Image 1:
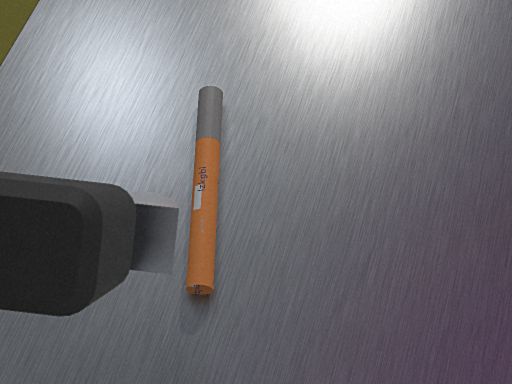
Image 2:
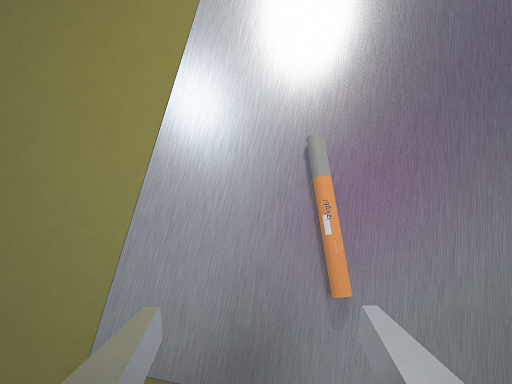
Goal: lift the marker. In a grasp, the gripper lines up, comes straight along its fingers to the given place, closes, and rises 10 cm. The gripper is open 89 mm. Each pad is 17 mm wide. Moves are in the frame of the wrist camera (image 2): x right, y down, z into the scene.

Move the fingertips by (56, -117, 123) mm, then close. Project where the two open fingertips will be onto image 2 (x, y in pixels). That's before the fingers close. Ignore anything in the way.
(272, 121) and (380, 120)

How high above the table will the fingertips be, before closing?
38 mm

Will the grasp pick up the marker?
No

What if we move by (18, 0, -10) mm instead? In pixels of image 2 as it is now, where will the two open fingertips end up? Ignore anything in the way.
(197, 331) and (410, 330)

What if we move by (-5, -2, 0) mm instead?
(150, 316) and (349, 315)
